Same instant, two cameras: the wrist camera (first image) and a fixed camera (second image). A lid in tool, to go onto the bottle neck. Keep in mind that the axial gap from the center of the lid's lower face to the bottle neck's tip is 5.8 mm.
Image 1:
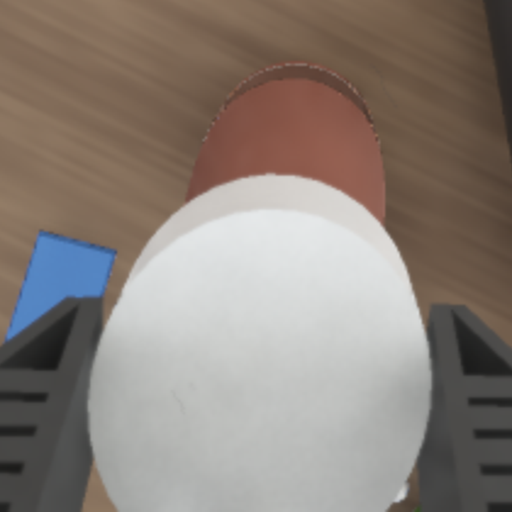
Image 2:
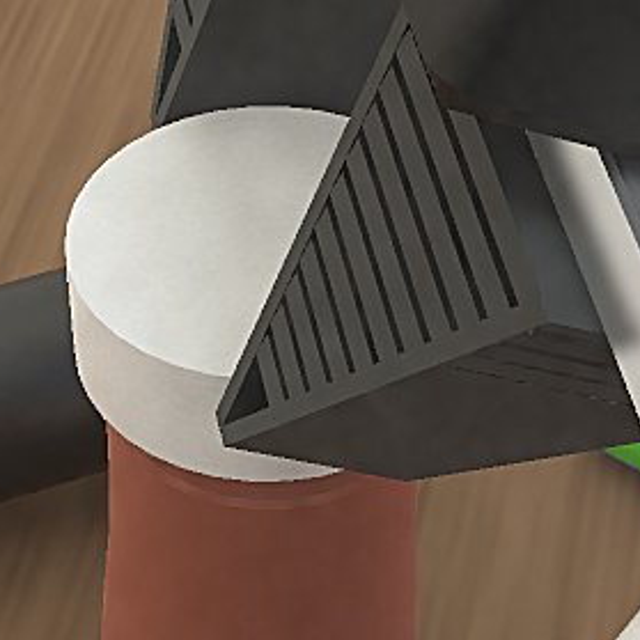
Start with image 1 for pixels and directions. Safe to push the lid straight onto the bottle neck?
Yes. It's lined up and straight, so push it straight on.
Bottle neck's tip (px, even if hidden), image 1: (272, 307)
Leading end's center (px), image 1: (267, 331)
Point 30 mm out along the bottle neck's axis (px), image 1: (251, 468)
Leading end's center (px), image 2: (268, 339)
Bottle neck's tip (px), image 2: (266, 381)
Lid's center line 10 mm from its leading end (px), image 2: (267, 256)
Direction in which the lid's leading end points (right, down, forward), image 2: [0.02, 0.71, 0.71]
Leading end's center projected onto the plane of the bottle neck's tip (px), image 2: (266, 383)
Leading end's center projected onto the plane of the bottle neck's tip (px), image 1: (270, 307)
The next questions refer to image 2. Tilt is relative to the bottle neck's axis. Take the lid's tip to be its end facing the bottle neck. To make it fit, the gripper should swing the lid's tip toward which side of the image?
Left
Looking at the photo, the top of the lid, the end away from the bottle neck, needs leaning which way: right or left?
right
